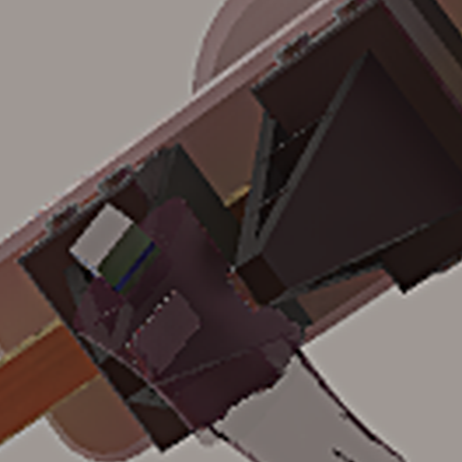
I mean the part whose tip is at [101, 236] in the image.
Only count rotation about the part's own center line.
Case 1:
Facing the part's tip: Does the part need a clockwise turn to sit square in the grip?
Yes
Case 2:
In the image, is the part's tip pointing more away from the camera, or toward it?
Toward
